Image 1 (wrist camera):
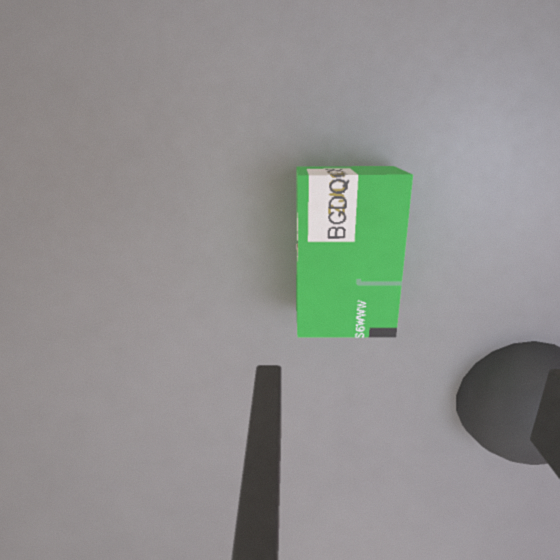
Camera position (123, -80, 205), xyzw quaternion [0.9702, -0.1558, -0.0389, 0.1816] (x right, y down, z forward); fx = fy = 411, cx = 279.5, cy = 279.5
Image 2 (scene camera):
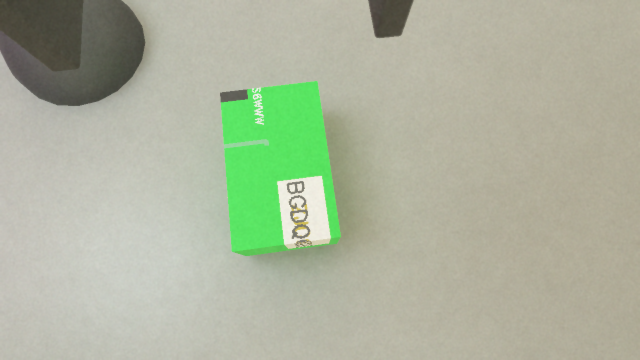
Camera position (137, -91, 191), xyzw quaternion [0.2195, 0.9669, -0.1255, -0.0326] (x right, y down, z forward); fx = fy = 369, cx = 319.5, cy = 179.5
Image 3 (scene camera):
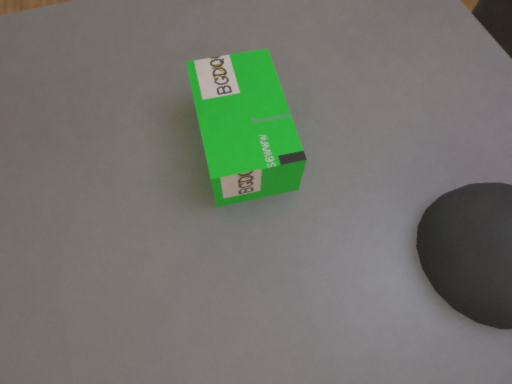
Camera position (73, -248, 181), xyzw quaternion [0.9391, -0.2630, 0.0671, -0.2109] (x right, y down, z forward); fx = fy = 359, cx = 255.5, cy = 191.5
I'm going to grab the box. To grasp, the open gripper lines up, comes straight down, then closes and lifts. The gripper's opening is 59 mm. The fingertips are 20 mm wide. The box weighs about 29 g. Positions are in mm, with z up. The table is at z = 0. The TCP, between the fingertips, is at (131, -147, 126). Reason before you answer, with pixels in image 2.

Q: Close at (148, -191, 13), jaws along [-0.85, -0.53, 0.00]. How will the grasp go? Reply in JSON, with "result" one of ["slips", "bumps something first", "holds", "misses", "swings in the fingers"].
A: Open fingertips: (181, 154) and (248, 67)
Their height above the table: 13 mm
Way in: clear.
The fingers overlap it by 20 mm from their tips.
They meet a corner or a slope.
That's too steep for friction to hold.
Answer: {"result": "slips"}
